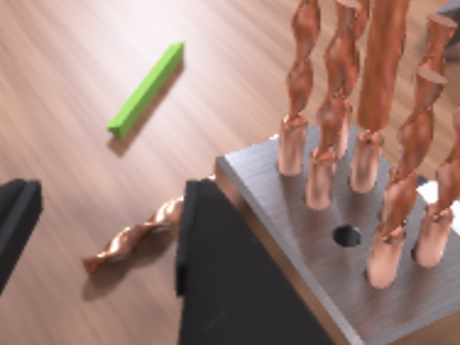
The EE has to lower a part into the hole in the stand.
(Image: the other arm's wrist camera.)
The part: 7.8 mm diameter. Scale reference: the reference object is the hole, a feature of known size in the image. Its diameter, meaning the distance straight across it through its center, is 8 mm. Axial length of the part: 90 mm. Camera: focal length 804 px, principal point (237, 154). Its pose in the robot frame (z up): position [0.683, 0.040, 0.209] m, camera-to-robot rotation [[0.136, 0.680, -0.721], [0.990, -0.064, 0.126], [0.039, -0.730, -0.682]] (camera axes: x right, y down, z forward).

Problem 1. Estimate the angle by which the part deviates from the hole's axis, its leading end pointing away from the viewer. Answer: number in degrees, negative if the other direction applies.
1
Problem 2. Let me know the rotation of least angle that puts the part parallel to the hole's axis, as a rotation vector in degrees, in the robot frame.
[-2, -1, 0]
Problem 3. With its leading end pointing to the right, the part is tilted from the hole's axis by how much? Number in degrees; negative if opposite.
2
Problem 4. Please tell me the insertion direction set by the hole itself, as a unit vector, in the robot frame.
[0.00, 0.00, -1.00]
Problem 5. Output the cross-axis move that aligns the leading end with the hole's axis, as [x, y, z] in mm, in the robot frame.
[0.3, -0.6, 0.0]
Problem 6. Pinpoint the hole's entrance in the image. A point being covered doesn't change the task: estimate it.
(347, 235)
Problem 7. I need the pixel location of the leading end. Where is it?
(371, 122)
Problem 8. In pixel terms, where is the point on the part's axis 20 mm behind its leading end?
(382, 57)
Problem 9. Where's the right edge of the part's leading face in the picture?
(384, 124)
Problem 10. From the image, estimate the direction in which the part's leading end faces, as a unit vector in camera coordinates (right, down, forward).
[-0.01, 0.72, 0.69]
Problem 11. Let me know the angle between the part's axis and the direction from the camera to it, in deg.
49
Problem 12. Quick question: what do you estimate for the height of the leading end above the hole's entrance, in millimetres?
42
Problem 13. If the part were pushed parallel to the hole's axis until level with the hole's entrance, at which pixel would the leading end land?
(349, 234)
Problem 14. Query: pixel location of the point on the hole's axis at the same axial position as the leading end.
(369, 123)
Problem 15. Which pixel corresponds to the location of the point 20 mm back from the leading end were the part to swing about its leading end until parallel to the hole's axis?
(384, 56)
